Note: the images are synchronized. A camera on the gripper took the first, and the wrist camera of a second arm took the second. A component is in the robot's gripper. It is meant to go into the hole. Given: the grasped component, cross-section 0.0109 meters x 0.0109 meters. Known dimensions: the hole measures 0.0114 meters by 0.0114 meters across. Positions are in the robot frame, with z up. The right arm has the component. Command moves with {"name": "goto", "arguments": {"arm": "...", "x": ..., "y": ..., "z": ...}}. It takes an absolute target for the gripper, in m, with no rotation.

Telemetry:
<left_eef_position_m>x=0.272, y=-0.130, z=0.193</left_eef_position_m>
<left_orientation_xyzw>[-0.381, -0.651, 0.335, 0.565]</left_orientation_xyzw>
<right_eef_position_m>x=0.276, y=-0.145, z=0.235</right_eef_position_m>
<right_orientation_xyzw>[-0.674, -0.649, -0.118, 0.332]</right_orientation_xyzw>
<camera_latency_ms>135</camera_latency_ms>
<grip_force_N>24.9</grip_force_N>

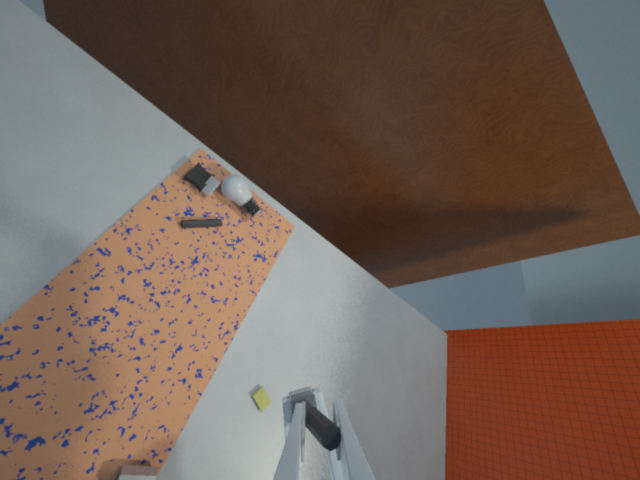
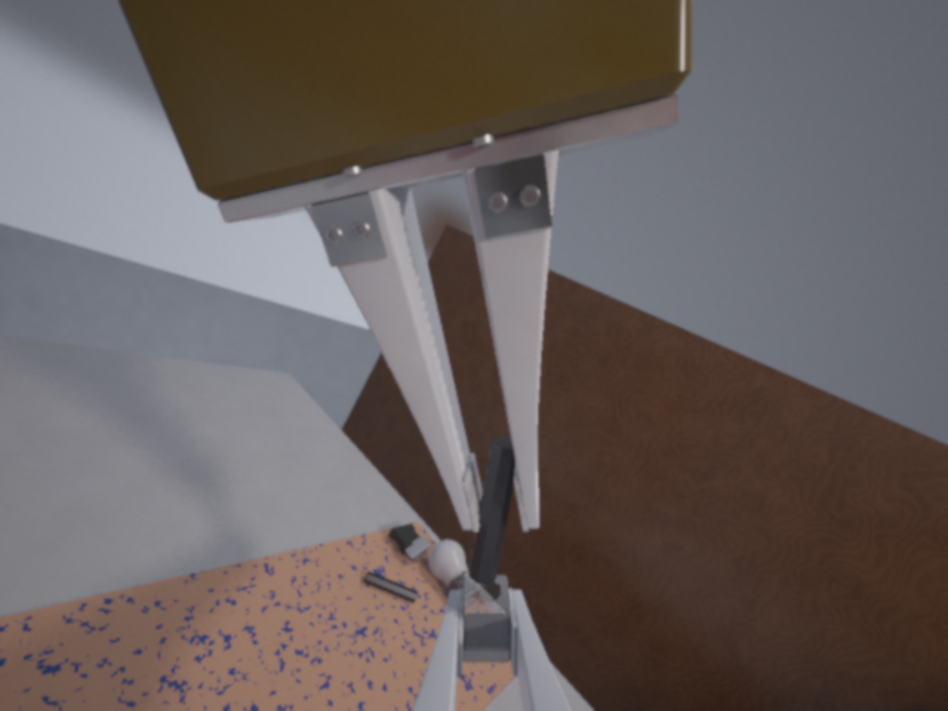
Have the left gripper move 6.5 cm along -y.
{"name": "goto", "arguments": {"arm": "left", "x": 0.272, "y": -0.195, "z": 0.193}}
